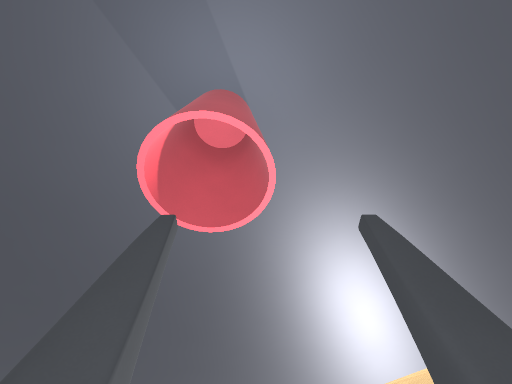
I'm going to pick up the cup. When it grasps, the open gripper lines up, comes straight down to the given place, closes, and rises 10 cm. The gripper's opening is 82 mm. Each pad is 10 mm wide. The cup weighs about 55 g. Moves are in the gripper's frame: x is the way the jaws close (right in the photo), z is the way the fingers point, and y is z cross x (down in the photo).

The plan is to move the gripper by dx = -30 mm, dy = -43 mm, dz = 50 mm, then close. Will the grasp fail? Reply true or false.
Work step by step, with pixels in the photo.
Open fingertips: (127, 95) and (288, 97)
Their height above the table: 64 mm
Way in: clear.
The fingers overlap it by 27 mm from their tips.
They meet a corner or a slope.
That's too steep for friction to hold.
Answer: true
